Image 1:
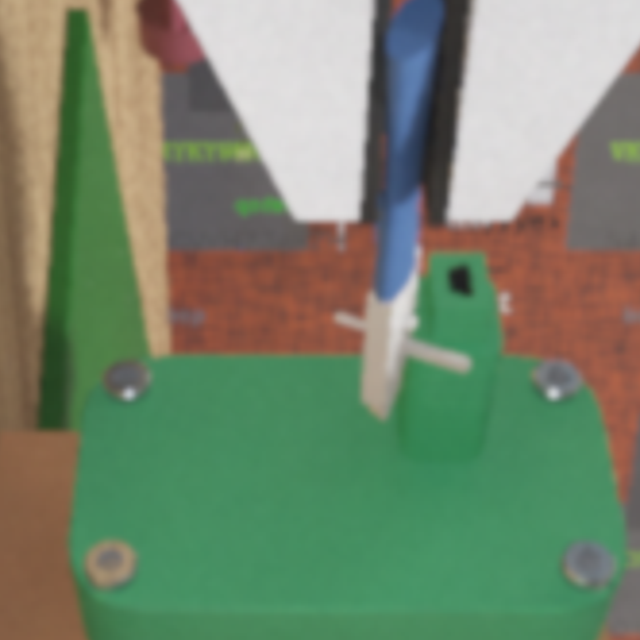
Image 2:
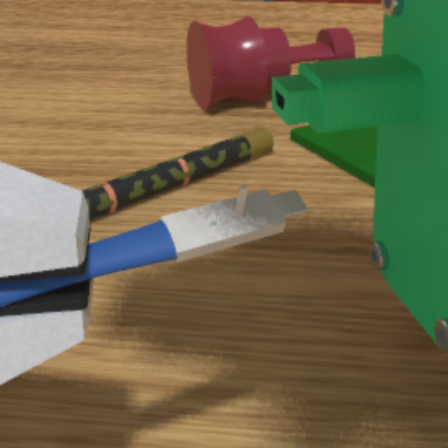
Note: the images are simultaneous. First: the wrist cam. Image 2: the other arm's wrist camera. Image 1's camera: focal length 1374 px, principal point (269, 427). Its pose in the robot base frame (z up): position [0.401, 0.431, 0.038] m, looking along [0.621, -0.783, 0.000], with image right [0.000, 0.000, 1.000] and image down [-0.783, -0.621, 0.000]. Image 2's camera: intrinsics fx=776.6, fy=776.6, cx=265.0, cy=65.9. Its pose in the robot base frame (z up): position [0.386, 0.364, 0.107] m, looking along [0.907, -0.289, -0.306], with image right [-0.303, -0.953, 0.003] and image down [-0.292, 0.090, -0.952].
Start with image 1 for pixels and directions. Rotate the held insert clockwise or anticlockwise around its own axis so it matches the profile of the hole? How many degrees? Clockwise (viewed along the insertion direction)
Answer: Hard to tell from this view: somewhere between 15° anticlockwise and 43° anticlockwise. I'd look again from closer, or from another side.
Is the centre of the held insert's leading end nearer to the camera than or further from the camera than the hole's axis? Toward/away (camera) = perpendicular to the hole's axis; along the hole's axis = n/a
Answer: nearer
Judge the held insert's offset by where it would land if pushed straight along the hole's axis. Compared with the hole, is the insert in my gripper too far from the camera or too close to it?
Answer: It's too close to the camera.
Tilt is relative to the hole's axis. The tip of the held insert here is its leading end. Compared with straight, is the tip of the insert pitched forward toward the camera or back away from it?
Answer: The tip is pitched back away from the camera.
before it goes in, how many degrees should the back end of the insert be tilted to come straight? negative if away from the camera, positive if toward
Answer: -10°
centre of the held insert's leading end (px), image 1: (383, 400)
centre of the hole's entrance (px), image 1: (459, 280)
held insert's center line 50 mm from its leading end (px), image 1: (414, 30)
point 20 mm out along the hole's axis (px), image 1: (481, 137)
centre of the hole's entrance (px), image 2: (279, 100)
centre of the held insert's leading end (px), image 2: (300, 202)
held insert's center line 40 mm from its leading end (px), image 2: (42, 274)
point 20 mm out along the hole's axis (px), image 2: (168, 112)
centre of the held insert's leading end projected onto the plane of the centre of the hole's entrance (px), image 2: (319, 200)
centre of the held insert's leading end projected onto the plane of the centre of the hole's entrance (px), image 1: (381, 420)
